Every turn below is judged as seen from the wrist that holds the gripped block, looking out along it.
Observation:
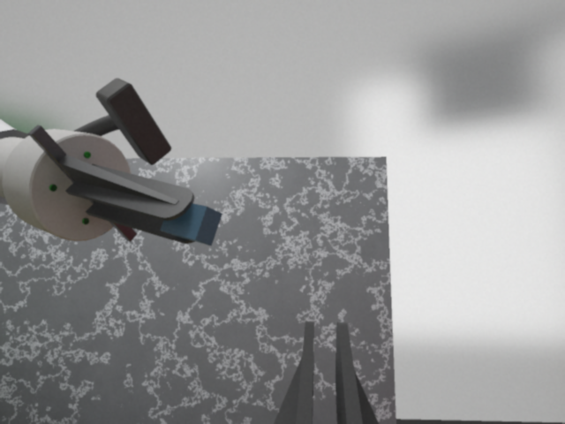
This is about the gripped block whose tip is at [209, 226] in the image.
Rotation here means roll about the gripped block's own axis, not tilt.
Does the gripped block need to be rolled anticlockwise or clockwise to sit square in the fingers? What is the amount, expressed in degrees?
anticlockwise, 24.3 degrees
